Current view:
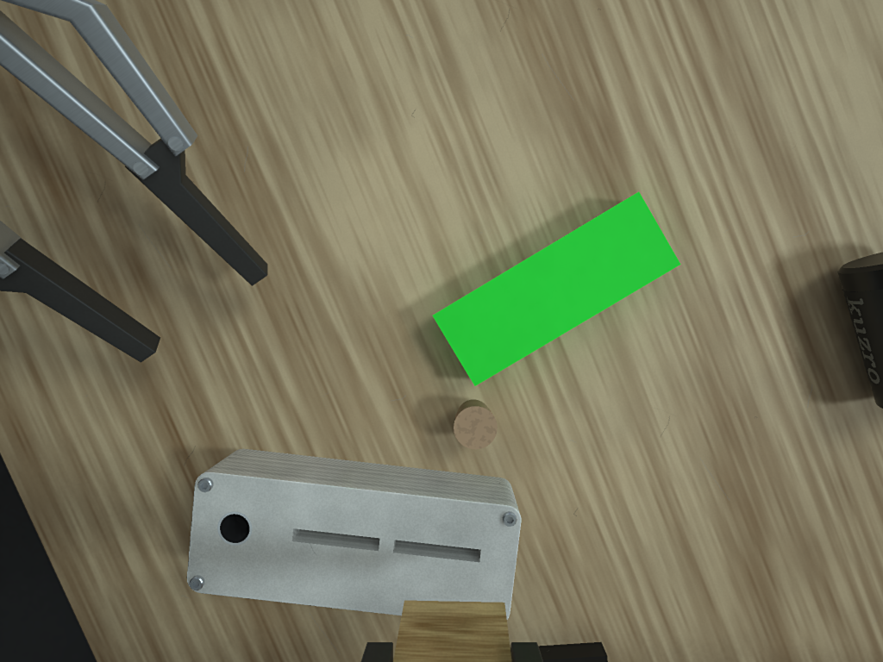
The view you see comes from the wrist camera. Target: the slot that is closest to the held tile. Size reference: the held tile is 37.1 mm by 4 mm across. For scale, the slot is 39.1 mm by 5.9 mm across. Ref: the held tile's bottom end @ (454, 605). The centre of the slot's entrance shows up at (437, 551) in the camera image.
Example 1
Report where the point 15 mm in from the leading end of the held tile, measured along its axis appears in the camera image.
(453, 638)
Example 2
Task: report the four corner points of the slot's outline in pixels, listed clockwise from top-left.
(394, 539), (481, 549), (479, 562), (393, 552)
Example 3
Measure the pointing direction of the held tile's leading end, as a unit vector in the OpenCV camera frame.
[0.03, -0.12, 0.99]
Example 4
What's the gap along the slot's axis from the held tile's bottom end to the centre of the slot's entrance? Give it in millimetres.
35 mm
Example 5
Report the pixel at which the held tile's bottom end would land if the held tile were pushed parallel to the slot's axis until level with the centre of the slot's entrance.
(454, 552)
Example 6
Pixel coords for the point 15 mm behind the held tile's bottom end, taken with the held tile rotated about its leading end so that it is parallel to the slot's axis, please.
(454, 636)
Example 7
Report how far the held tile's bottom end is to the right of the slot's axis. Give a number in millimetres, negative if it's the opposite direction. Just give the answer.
+8
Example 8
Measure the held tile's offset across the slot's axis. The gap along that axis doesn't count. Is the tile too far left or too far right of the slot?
right
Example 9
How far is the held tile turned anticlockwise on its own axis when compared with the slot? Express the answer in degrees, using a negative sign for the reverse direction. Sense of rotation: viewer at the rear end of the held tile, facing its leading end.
+6
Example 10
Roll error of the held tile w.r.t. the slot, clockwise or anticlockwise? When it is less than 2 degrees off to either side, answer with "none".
Anticlockwise
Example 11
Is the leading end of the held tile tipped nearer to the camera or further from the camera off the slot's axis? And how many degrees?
4 degrees nearer
